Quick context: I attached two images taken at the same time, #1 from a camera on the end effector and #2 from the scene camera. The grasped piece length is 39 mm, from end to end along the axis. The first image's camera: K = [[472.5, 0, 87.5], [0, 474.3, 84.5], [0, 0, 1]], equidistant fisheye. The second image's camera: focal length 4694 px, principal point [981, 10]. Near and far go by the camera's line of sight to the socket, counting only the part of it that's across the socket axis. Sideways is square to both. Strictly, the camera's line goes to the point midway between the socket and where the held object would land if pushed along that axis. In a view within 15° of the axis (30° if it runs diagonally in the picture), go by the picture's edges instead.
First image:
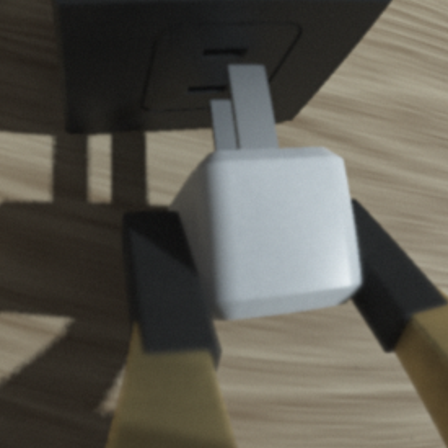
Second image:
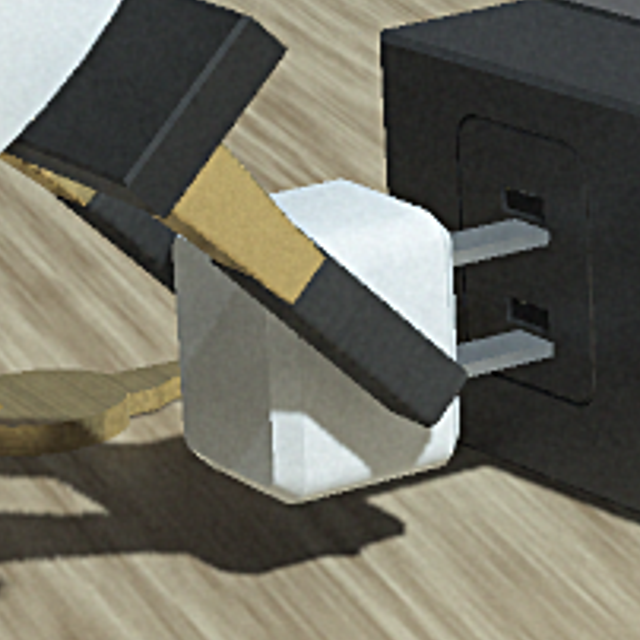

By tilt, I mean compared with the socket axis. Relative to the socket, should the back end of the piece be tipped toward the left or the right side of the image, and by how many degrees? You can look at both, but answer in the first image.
Toward the right side, 3 degrees
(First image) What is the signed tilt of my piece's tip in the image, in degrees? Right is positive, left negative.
3°
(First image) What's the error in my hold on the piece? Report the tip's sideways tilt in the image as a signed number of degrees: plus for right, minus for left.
3°
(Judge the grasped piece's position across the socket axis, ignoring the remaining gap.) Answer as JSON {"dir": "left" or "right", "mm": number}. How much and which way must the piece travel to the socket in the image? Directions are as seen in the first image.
{"dir": "left", "mm": 3.0}
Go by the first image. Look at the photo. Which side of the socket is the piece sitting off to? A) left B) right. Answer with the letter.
B
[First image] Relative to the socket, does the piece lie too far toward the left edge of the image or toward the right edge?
It lies too far toward the right edge.
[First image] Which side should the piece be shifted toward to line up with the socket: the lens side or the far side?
the lens side
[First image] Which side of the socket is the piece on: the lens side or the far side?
the far side
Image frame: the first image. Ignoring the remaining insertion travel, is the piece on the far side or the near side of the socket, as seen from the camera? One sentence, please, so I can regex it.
It is on the far side.
